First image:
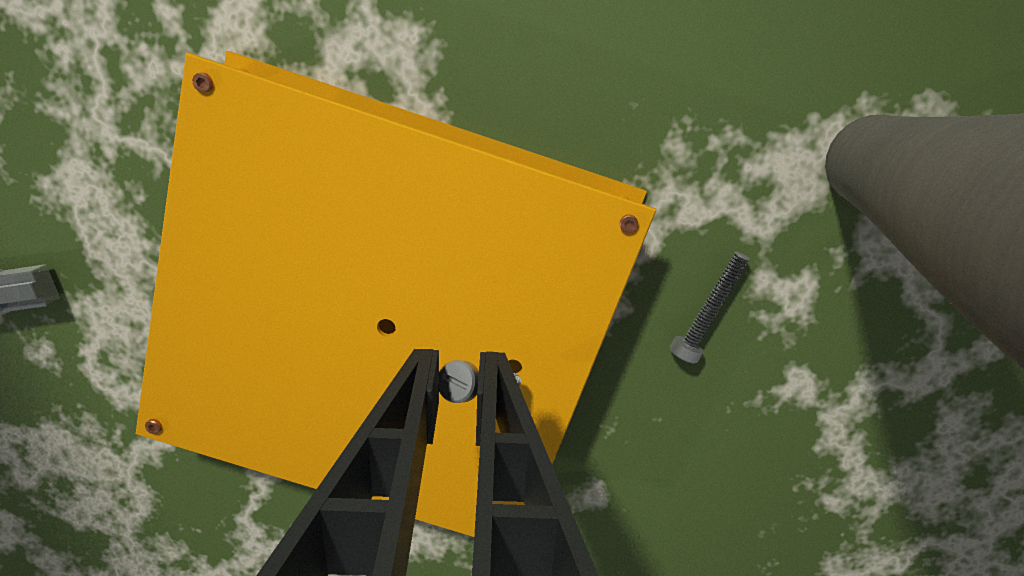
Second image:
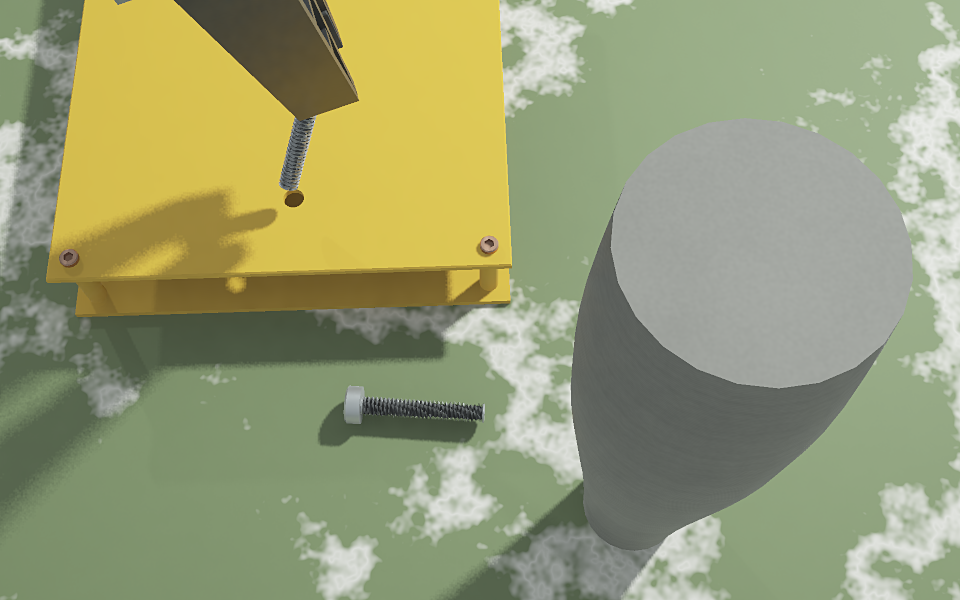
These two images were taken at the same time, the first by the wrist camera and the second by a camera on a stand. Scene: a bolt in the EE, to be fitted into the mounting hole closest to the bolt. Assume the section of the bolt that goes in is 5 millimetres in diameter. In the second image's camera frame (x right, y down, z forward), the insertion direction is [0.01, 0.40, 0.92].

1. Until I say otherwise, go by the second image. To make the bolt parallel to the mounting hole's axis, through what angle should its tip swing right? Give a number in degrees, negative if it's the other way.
26
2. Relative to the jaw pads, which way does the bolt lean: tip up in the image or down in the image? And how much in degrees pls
Down, 23°
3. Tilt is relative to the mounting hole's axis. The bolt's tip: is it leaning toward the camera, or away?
toward
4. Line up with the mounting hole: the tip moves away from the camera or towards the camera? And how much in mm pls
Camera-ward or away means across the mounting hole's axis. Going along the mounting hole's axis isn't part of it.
Away, 0.6 mm
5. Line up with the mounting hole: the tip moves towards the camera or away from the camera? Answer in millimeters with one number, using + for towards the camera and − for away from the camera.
-0.6
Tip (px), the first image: (513, 382)
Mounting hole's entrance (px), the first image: (512, 368)
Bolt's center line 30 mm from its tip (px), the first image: (464, 381)
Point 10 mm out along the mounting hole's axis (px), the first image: (510, 385)
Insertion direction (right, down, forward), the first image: [0.07, -0.35, 0.93]
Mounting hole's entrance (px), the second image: (293, 198)
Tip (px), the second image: (288, 185)
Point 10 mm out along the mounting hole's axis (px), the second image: (287, 178)
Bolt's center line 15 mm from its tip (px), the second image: (300, 135)
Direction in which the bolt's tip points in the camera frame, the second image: [-0.31, 0.75, 0.59]
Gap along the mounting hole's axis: 7.5 mm
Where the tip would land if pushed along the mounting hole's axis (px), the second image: (293, 200)
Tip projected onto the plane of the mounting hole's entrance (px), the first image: (514, 369)
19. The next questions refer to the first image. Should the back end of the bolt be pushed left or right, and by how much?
Right, 22°
